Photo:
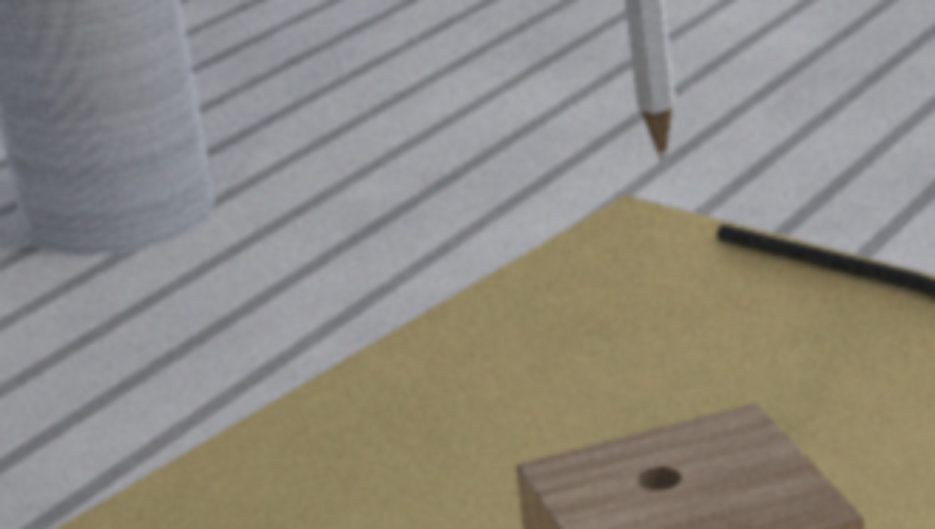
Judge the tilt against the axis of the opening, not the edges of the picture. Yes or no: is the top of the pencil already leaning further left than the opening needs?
yes
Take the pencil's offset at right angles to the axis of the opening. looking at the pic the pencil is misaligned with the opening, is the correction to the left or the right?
to the left
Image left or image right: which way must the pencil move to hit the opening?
Image left
